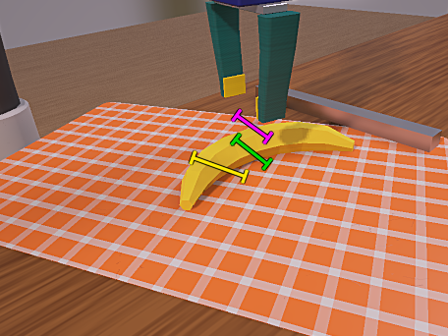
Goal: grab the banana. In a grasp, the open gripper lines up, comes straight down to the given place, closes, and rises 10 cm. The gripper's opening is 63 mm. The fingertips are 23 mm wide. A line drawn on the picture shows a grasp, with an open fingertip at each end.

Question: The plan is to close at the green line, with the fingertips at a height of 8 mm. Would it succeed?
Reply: Yes.
